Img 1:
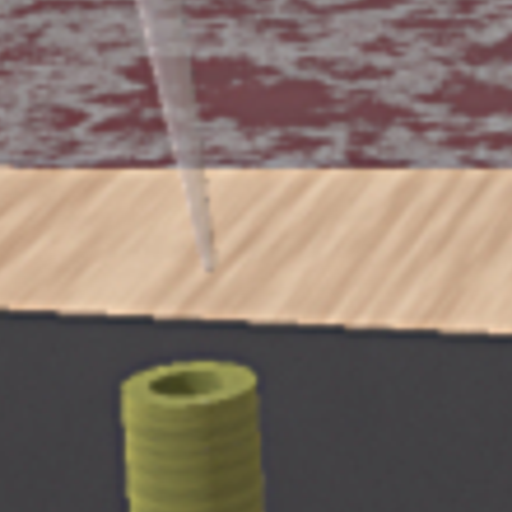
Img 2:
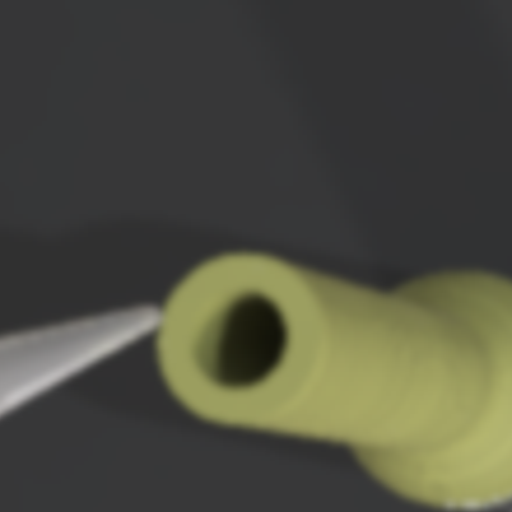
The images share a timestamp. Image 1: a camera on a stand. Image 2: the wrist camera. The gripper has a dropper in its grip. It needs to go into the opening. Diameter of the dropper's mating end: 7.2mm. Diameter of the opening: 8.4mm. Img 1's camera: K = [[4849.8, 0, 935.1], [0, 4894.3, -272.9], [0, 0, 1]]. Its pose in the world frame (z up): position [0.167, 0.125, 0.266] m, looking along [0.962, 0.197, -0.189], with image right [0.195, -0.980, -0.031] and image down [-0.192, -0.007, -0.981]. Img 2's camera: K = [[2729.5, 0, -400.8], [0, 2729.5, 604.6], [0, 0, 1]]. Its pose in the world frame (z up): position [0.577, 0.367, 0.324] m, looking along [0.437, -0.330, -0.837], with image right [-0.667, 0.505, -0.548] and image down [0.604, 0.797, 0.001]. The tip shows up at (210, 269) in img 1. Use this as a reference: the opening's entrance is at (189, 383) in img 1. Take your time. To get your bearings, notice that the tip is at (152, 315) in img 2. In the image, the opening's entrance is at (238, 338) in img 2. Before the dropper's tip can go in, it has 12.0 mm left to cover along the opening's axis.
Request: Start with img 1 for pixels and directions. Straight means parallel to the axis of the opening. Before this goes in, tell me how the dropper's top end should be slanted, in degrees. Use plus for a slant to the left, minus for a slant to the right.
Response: -7°

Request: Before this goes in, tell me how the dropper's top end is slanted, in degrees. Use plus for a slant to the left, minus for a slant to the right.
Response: +7°

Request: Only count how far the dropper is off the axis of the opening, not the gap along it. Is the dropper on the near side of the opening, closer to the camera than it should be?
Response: No

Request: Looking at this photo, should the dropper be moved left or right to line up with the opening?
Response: It should be moved left.

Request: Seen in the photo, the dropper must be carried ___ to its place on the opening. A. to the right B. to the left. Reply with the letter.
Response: B

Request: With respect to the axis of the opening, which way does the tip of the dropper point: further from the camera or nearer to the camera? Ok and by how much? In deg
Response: 11° nearer

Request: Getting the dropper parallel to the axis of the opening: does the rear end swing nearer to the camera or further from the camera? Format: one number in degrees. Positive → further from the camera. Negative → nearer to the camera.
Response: -11
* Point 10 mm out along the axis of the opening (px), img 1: (183, 291)
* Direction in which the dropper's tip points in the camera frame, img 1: [0.18, 0.98, 0.02]
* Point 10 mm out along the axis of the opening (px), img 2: (194, 328)
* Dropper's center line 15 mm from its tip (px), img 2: (79, 343)
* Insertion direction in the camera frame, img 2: [0.55, 0.00, 0.84]
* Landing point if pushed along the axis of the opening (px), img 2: (206, 328)
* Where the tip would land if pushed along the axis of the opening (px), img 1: (217, 379)
